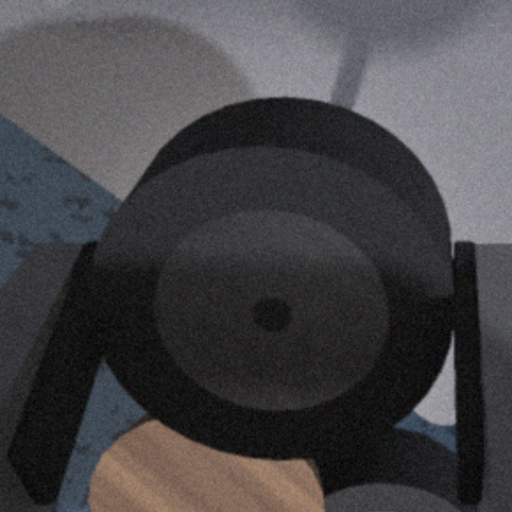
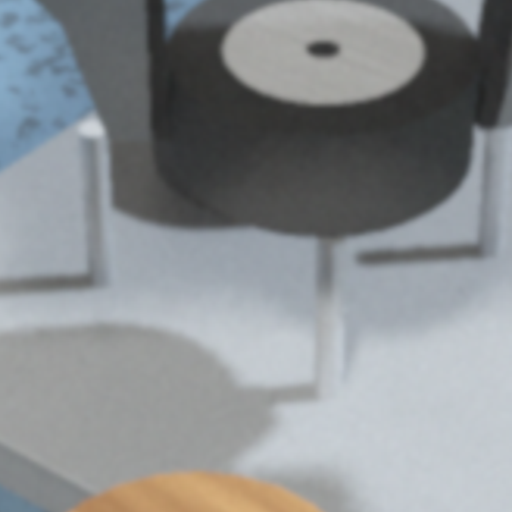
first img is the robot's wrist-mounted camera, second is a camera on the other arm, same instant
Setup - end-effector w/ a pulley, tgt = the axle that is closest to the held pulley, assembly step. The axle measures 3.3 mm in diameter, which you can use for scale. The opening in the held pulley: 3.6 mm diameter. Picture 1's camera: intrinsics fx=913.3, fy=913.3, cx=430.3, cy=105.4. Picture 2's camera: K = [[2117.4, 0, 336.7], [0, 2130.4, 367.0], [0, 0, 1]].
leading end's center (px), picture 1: (292, 243)
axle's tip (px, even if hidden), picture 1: (317, 192)
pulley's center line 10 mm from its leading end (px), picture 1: (276, 298)
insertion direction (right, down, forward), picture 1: [0.00, -0.35, 0.94]
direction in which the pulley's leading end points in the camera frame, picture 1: [0.00, -0.35, 0.94]
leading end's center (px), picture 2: (321, 153)
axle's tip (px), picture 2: (331, 235)
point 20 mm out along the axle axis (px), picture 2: (334, 77)
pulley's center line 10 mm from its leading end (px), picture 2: (323, 71)
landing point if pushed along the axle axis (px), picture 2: (320, 237)
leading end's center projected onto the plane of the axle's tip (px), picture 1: (306, 195)

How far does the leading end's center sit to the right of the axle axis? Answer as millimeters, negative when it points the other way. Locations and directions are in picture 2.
-1.2

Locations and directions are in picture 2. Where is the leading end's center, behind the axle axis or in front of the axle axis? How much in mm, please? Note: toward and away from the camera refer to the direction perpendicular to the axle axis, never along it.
in front, 0.4 mm

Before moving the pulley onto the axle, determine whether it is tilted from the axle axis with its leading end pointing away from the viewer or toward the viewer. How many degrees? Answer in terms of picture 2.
0 degrees

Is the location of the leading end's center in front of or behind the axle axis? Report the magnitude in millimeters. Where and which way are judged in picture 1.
behind, 0.6 mm
